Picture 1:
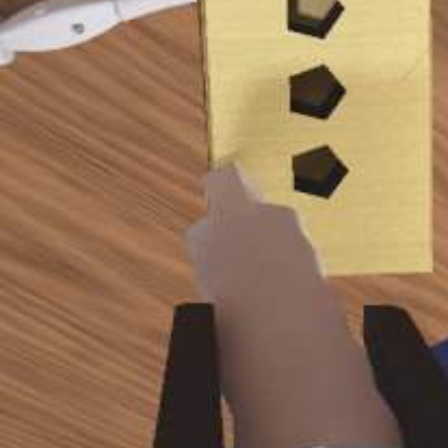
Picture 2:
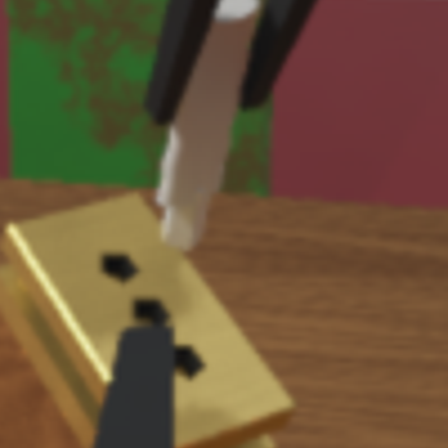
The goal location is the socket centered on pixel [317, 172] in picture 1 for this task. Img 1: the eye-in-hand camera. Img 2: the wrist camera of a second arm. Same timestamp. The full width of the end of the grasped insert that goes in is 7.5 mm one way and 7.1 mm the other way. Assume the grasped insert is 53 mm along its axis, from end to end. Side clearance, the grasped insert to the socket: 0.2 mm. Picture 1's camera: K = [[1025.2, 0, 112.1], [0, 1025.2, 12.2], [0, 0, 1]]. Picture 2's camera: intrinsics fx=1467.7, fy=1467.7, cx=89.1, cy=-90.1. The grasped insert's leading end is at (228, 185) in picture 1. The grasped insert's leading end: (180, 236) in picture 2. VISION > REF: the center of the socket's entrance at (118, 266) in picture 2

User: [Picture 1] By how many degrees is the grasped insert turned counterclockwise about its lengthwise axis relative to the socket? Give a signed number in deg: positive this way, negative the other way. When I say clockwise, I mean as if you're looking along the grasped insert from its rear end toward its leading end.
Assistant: +6
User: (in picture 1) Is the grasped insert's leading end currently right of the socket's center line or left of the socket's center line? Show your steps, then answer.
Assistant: Leading end at (228, 185), socket at (317, 172)
Gap along the axis ≈ 4.6 mm
Pushed straight in, it lands at (226, 172)
Its miss has a component of 89.0 px left
Scale that way ≈ 7.38 px/mm
Offset = 89.0 / 7.38 = 12.1 mm
So: left
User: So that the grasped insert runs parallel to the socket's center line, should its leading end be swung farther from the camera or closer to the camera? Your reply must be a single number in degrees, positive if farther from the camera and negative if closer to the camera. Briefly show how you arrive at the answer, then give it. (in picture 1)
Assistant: If it were straight, the grasped insert would be seen about 23° from end-on
It's seen about 28° from end-on
Its rear end leans 28 - 23 = 5° farther from the camera, so its leading end points closer to the camera
So: +5
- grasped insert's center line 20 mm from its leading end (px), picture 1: (255, 265)
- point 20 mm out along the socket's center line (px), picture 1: (341, 237)
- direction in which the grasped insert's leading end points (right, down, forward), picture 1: [-0.05, -0.29, 0.95]
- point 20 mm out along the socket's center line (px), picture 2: (146, 189)
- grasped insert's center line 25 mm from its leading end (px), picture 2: (201, 135)
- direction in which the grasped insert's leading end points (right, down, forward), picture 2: [-0.11, 0.84, 0.53]
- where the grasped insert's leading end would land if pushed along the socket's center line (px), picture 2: (174, 253)
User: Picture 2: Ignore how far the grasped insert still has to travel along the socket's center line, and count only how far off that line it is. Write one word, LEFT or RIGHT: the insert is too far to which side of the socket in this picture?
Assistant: RIGHT
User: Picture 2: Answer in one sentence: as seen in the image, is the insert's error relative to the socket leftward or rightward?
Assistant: Its error is rightward.
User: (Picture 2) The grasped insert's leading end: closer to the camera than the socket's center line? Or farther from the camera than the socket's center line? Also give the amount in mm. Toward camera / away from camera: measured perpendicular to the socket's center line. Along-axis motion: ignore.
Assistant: 8.7 mm farther
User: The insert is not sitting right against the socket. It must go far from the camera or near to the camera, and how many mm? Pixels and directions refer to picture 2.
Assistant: Near to the camera, by 8.7 mm.
